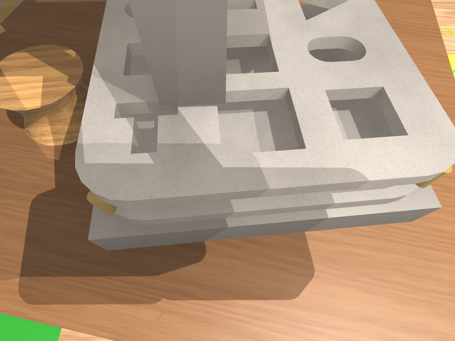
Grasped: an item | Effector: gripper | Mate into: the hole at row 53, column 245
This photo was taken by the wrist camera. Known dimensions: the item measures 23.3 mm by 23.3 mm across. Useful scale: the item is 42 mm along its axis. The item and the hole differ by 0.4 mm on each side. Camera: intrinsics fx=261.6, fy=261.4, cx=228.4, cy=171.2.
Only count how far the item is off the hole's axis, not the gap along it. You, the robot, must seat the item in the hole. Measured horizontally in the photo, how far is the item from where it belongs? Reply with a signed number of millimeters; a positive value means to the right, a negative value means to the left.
-20.9 mm
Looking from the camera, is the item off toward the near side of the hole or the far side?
Near side
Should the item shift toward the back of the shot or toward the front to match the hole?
Toward the back
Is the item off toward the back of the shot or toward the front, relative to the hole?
Toward the front
